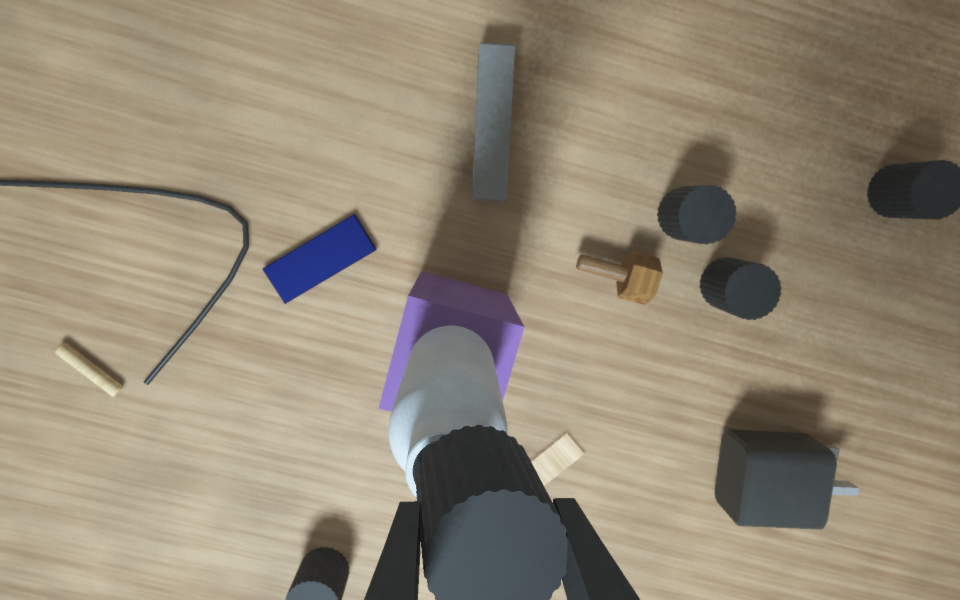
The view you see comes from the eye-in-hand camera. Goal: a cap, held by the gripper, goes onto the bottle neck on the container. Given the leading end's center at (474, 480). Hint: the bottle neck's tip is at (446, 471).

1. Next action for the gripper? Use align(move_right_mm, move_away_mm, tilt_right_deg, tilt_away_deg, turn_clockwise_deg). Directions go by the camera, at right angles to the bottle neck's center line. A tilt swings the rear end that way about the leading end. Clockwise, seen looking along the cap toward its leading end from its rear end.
align(-6.3, -0.2, -6, -1, 0)
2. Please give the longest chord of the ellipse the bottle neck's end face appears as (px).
83 px
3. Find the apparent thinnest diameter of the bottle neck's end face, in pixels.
77 px
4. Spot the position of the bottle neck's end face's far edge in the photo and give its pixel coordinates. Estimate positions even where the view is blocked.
(446, 509)
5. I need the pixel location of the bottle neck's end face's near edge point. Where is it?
(446, 432)
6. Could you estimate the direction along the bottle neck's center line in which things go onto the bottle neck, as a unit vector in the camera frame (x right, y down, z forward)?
[-0.04, -0.16, 0.99]
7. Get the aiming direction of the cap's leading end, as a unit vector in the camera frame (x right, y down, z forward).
[-0.14, -0.18, 0.97]
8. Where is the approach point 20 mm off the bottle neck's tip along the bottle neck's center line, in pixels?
(444, 514)
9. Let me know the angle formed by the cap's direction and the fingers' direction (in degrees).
6 degrees
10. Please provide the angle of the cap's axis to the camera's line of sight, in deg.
27 degrees
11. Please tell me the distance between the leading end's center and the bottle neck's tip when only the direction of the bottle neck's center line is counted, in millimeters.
4.7 mm
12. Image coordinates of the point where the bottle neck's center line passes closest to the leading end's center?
(446, 480)
